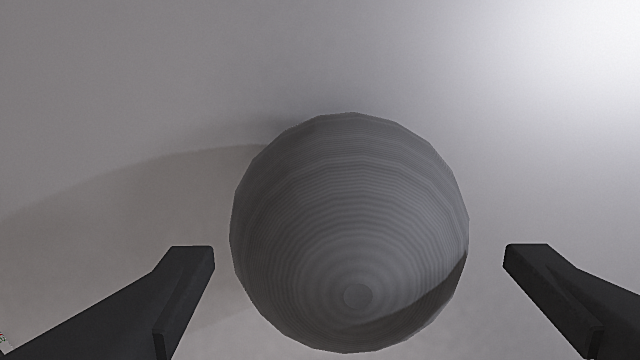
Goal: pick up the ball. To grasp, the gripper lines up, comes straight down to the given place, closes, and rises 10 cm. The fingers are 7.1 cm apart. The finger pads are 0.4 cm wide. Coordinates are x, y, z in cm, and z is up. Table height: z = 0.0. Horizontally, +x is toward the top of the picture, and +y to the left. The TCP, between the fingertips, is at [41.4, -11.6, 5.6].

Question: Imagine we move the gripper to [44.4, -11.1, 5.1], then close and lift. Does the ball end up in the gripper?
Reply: No.

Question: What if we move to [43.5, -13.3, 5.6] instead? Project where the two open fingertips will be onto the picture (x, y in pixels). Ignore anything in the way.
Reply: [283, 173] and [592, 171]

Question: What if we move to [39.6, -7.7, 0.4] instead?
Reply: [152, 230] and [335, 229]

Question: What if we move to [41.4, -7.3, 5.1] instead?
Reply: [55, 248] and [331, 246]
